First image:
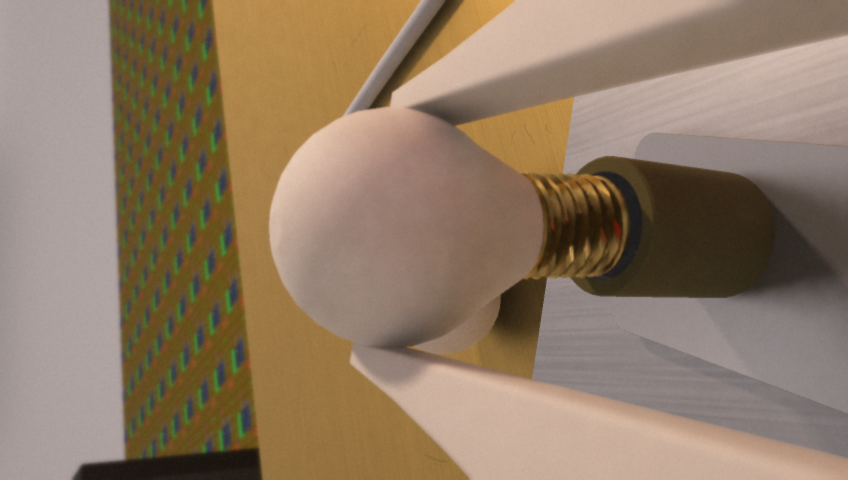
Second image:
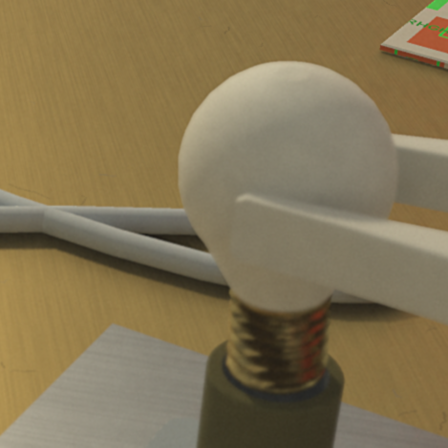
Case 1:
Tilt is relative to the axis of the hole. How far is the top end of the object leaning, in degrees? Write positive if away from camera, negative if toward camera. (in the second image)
-3°
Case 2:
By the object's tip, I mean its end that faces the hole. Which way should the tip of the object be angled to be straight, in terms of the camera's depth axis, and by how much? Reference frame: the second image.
Toward the camera, 3°
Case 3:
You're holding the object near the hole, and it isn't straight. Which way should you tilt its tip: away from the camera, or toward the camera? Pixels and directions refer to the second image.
toward
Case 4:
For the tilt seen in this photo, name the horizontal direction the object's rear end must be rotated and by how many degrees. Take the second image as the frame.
Right, 4°
